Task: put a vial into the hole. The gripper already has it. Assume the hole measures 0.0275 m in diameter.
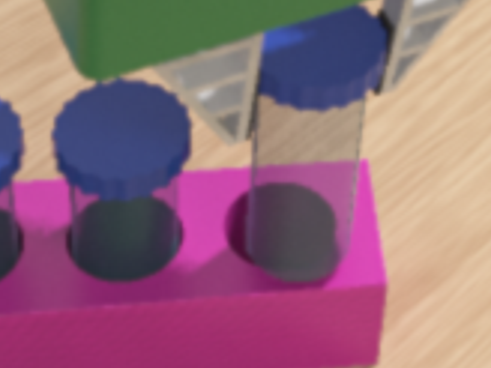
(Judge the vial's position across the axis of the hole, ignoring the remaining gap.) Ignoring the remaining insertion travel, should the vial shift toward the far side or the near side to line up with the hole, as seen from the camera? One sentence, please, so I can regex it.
It should shift toward the far side.

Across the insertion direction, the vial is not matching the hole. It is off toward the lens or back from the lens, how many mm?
Toward the lens, 7.2 mm.

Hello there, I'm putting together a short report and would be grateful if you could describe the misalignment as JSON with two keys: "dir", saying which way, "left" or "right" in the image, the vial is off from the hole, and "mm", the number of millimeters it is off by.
{"dir": "right", "mm": 4.5}

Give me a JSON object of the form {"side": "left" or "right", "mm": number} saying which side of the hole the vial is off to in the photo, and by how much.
{"side": "right", "mm": 4.5}

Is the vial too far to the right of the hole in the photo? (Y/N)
Y
